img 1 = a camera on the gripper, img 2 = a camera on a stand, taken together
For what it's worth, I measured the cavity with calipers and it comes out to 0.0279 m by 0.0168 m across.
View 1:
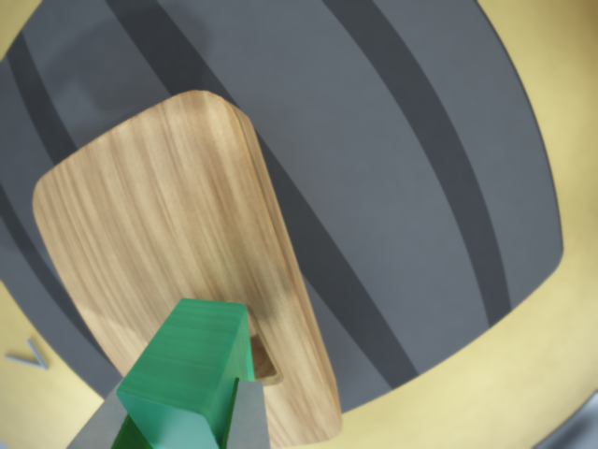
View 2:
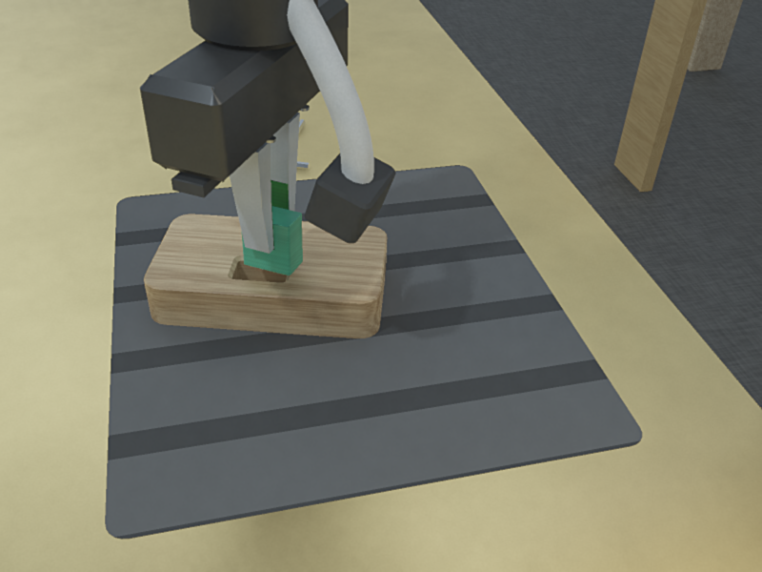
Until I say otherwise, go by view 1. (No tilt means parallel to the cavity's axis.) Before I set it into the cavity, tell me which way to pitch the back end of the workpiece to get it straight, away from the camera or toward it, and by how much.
Toward the camera by 3°

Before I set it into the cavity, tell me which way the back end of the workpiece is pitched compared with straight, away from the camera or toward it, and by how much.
Away from the camera by 3°

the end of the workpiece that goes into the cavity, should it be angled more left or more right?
left

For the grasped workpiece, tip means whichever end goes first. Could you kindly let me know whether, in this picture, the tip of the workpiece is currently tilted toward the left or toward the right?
The tip is tilted toward the right.

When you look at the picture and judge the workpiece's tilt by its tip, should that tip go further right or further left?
The tip should go further left.

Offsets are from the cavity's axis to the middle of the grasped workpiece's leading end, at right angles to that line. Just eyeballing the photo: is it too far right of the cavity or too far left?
It's too far left.

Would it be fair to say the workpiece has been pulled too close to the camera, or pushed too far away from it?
pulled

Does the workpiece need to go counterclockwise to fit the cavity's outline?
Yes
